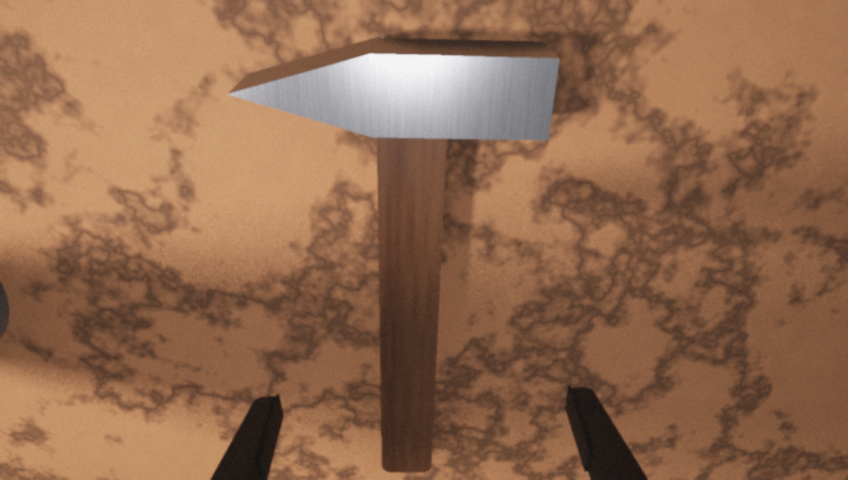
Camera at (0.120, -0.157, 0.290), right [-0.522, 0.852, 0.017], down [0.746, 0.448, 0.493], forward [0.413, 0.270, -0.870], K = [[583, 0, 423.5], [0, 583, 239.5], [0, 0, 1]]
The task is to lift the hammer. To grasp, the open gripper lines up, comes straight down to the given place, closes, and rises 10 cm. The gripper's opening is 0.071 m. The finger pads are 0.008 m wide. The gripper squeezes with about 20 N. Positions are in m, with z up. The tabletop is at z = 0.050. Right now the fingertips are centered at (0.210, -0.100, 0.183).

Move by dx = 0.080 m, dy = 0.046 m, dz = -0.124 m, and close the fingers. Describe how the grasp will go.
It swings in the fingers, since they grip too far from its center of mass.
